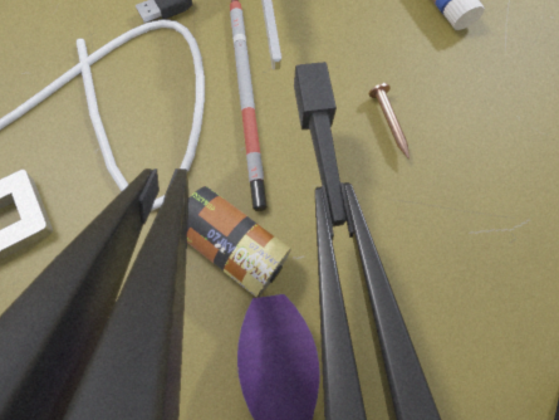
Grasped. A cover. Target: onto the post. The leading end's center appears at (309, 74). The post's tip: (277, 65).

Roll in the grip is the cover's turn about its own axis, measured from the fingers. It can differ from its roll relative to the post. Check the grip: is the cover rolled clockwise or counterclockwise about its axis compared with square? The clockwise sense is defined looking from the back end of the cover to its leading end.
Clockwise
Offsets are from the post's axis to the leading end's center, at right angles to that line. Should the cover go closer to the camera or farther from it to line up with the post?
Closer
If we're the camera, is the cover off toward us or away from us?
away from us
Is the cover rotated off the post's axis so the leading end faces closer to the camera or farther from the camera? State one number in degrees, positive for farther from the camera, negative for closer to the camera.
-1
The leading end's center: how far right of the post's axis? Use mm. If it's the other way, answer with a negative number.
14
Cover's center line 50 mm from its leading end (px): (328, 171)
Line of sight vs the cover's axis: 59 degrees
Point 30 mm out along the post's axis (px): (286, 122)
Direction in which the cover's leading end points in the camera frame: [-0.13, -0.88, 0.46]
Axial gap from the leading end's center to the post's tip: 0 mm
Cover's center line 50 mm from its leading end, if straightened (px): (328, 170)
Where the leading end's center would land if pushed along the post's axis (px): (309, 73)
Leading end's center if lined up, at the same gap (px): (277, 66)
